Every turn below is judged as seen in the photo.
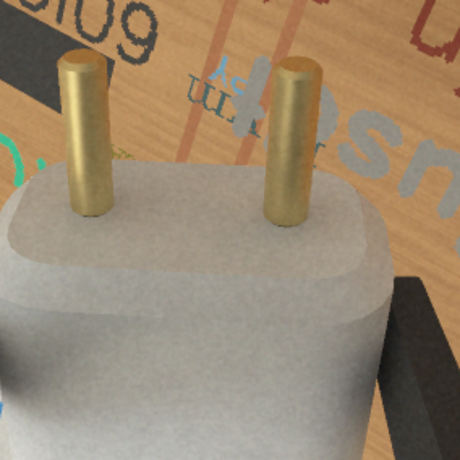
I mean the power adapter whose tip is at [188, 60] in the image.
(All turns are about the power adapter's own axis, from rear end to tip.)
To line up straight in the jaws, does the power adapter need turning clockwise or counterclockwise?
Counterclockwise
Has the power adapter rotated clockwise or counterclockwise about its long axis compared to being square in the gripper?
Clockwise
